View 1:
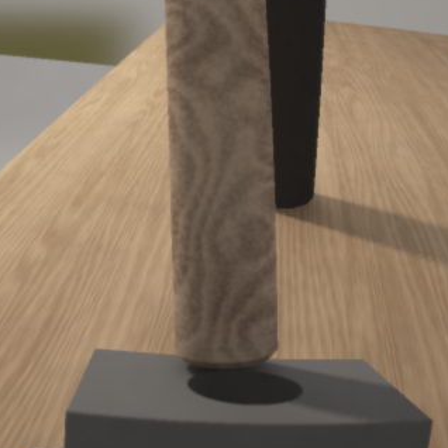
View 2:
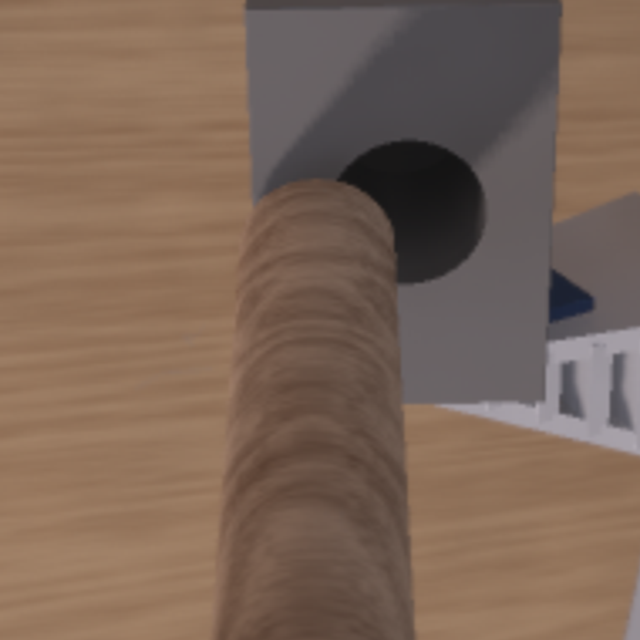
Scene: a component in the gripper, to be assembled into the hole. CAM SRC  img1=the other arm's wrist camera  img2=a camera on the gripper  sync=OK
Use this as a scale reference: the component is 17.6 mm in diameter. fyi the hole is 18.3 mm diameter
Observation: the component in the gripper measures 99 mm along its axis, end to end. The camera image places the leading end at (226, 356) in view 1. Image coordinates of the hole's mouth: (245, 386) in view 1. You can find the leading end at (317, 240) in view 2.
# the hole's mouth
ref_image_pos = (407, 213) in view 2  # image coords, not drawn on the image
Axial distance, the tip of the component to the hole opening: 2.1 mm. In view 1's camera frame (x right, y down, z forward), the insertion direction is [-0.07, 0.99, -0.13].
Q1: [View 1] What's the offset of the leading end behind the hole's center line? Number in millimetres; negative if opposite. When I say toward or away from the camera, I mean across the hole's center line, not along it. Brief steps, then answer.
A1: View 1: leading end at (226, 356), hole at (245, 386)
View 2: leading end at (317, 240), hole at (407, 213)
Let g be the gap along the axis, d the offset away from view 1's camera, and s the offset to the right in view 1
s ≈ -3.5 mm
In view 1 it looks 5.0 mm out along the axis: 0.95 g + 0.3 d + 0.01 s = 5.0
In view 2 it looks -10.5 mm across the axis (right is positive): -0.98 d + 0.2 s = -10.5
Solving: g = 2.1 mm, d = 10.0 mm
=> 10.0

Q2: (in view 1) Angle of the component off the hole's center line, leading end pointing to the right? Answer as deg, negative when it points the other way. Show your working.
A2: Leading end at (226, 356)
50 mm back along its center line: (217, 67)
If it were straight, that would be at (245, 68)
The difference has a component of 27.9 px to the left
At about 5.8 px/mm, that's 27.9 / 5.8 = 4.8 mm
Its rear end leans asin(4.8 / 50) = 6° that way, so its leading end points to the right
=> 6

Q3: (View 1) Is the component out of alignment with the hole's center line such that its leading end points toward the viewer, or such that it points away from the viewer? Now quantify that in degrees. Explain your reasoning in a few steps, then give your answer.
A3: If it were straight, the component would be seen about 75° from end-on
It's seen about 74° from end-on
Its rear end leans 75 - 74 = 1° toward the viewer, so its leading end points away from the viewer
=> Away, 1 degree
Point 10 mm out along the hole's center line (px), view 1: (250, 326)
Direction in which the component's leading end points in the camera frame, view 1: [0.03, 0.99, -0.12]
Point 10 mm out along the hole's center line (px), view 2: (410, 252)
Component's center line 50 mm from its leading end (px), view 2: (314, 521)
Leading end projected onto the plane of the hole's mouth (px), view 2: (317, 232)
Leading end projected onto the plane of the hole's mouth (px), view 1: (225, 367)
